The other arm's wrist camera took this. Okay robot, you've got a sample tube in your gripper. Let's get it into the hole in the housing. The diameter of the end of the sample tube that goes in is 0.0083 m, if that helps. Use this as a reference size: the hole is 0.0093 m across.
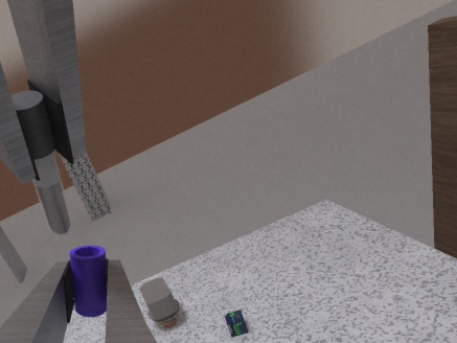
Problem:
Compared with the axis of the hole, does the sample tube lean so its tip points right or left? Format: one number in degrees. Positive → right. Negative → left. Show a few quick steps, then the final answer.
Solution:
Tip at (62, 233)
30 mm back along its center line: (40, 158)
If it were straight, that would be at (53, 142)
The difference has a component of 12.0 px left
At about 3.33 px/mm, that's 12.0 / 3.33 = 3.6 mm
Its back end leans asin(3.6 / 30) = 7° that way, so its tip points right
=> 7
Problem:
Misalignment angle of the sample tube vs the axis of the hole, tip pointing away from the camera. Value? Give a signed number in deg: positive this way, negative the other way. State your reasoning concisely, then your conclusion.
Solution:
If it were straight, the sample tube would be seen about 71° from end-on
It's seen about 47° from end-on
Its back end leans 71 - 47 = 24° toward the camera, so its tip points away from the camera
=> 24
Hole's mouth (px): (87, 251)
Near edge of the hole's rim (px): (88, 256)
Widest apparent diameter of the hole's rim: 25 px
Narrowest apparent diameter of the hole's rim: 9 px
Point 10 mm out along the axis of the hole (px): (85, 225)
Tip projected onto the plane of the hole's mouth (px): (64, 253)
